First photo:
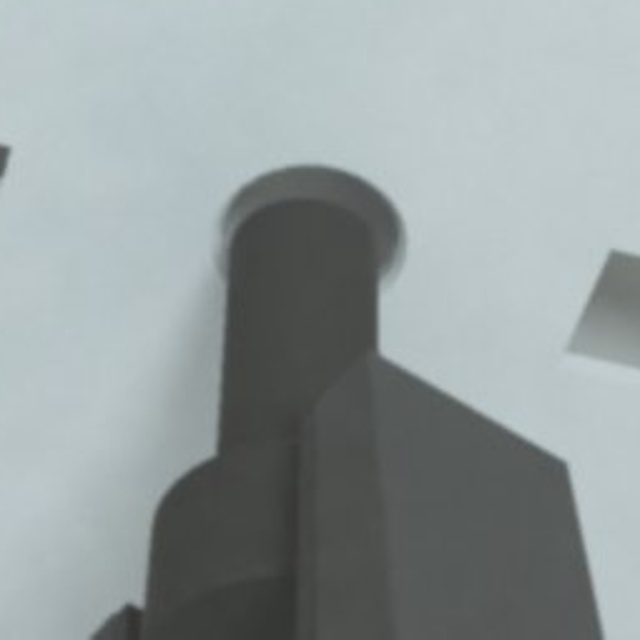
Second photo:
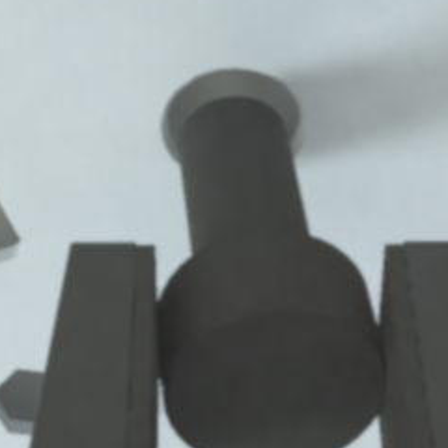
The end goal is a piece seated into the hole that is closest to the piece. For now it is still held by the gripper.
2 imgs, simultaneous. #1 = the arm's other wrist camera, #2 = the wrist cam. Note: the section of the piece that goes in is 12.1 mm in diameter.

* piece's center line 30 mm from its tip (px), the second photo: [264, 323]
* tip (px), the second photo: [232, 143]
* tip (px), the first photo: [303, 253]
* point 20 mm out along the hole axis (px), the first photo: [307, 411]
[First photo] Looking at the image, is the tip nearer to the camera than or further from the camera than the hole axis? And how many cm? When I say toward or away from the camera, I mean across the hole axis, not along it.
nearer, 0.05 cm
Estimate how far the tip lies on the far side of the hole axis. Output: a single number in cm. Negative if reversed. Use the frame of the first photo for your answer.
-0.05
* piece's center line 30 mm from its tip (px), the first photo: [295, 552]
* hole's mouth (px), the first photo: [309, 244]
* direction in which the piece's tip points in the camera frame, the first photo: [0.01, -0.59, 0.81]
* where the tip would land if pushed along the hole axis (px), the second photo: [232, 132]
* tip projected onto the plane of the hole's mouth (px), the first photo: [303, 239]
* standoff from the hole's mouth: 0.19 cm
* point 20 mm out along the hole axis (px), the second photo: [237, 247]
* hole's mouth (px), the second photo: [234, 127]
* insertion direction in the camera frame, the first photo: [0.00, -0.50, 0.86]
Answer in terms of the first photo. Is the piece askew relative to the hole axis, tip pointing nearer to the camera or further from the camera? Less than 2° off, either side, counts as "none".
nearer
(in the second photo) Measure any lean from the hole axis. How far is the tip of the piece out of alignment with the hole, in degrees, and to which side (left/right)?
5 degrees, left
